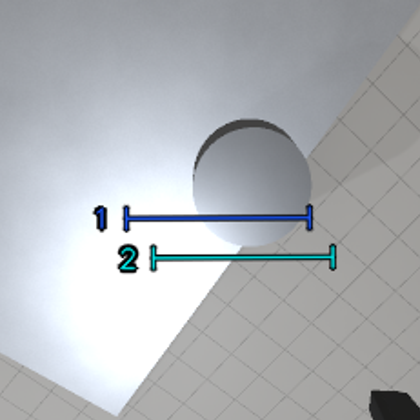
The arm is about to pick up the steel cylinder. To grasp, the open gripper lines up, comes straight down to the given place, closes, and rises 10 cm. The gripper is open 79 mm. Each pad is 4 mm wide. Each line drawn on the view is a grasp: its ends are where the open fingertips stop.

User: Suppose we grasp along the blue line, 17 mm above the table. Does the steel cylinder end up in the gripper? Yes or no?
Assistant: No
